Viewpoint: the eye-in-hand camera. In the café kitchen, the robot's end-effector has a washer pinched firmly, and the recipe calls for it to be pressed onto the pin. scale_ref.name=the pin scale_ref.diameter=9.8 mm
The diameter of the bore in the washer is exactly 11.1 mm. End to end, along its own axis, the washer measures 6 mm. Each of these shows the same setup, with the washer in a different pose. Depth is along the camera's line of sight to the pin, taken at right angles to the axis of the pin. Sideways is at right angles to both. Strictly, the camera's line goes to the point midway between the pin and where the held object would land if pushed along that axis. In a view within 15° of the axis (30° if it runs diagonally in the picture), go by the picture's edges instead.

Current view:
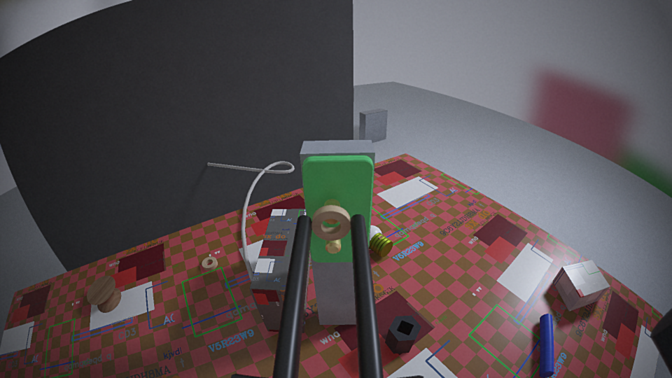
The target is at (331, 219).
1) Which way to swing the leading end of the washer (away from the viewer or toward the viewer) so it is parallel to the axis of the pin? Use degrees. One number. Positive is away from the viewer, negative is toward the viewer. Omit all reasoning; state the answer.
0
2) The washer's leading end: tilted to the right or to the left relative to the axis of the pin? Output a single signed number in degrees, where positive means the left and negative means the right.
0
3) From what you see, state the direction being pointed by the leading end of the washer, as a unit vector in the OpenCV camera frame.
[0.00, -0.53, 0.85]

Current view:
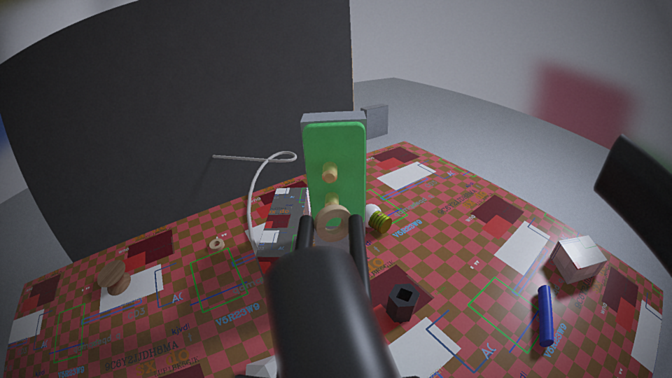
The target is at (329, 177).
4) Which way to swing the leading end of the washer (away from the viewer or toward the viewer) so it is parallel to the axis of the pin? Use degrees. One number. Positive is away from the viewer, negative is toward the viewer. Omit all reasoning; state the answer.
-8
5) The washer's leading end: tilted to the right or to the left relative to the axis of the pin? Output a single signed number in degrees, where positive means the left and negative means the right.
18
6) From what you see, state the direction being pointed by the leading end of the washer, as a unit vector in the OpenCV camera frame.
[-0.31, -0.41, 0.86]

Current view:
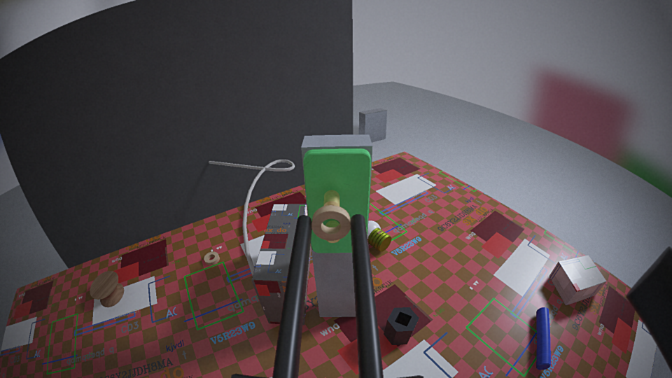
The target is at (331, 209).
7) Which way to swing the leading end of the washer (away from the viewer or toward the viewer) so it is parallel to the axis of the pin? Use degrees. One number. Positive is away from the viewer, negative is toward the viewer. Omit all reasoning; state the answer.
0
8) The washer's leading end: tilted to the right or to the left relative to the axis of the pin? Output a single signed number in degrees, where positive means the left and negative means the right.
0
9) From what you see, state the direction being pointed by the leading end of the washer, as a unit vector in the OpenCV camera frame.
[0.00, -0.53, 0.85]

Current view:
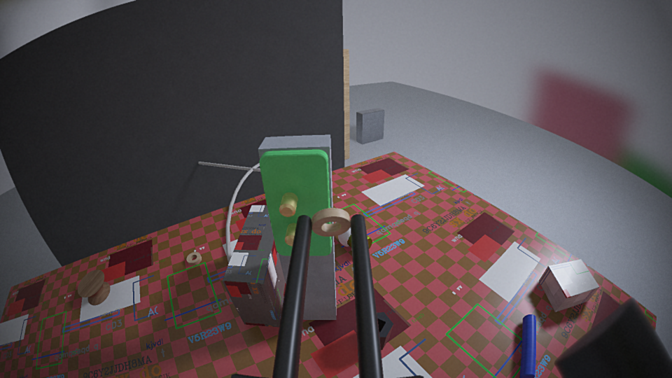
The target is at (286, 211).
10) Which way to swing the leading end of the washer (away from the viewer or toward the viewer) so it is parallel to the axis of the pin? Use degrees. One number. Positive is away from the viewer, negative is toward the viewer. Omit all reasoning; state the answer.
17
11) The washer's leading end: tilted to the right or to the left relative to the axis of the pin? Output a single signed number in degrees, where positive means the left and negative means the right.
9
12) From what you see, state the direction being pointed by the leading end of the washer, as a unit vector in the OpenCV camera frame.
[-0.10, -0.77, 0.63]

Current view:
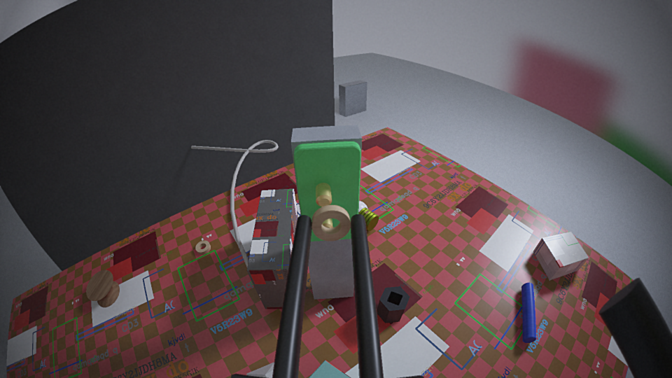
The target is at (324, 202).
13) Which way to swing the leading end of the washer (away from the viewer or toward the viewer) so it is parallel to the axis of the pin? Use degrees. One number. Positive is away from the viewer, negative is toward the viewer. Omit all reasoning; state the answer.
-8
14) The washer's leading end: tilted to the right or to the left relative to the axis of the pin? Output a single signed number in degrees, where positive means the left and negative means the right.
2
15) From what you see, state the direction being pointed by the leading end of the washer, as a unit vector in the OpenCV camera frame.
[-0.10, -0.49, 0.86]

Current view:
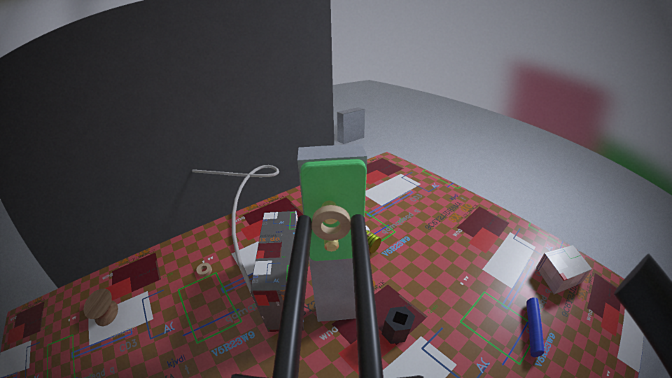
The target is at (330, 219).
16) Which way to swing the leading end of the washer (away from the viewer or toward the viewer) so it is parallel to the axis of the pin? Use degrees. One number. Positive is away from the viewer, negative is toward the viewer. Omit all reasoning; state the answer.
0
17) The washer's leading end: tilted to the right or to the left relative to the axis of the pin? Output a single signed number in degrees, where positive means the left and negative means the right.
-5
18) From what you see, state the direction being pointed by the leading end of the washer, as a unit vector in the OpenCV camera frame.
[0.00, -0.53, 0.85]

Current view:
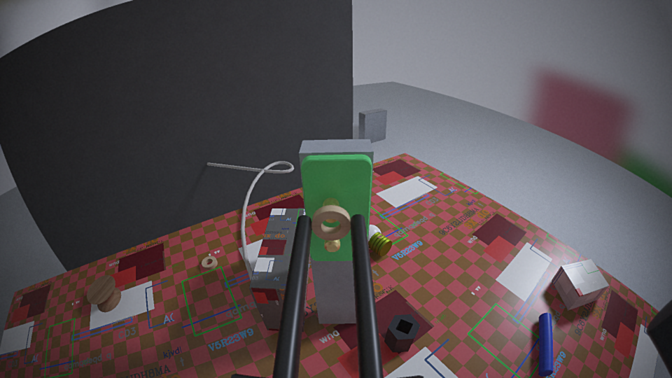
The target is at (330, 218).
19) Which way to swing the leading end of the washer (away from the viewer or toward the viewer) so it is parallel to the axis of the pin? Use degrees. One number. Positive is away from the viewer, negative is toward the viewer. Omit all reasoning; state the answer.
0
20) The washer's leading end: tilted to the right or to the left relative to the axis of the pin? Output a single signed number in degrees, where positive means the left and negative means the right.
0
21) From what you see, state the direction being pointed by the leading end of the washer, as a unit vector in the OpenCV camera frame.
[0.00, -0.53, 0.85]

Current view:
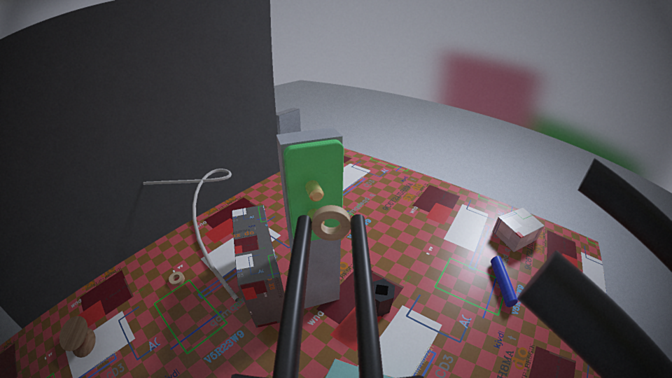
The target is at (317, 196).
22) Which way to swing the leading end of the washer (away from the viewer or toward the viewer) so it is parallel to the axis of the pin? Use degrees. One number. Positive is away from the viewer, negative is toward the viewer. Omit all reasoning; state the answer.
-7
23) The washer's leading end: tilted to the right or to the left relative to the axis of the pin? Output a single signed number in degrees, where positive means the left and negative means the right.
-18
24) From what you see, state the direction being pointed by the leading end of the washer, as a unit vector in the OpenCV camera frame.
[0.00, -0.53, 0.85]
